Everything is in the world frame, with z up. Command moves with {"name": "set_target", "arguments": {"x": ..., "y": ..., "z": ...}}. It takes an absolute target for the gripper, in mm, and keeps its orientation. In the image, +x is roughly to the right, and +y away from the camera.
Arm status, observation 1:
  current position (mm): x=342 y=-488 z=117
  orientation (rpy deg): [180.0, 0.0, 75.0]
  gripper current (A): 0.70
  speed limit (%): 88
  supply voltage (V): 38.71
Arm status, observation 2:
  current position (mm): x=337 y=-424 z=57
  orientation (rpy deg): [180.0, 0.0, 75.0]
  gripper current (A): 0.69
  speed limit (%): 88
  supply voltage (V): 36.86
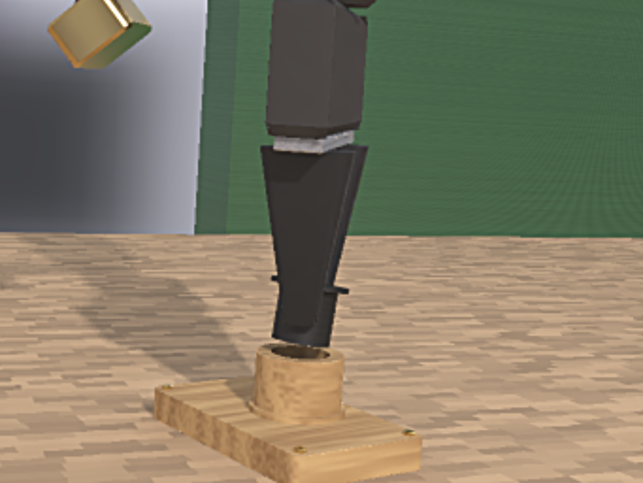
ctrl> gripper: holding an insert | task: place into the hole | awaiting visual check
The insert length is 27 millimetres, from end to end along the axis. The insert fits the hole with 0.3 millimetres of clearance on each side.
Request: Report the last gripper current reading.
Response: 0.69 A
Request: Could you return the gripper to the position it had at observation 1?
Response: {"name": "set_target", "arguments": {"x": 342, "y": -488, "z": 117}}
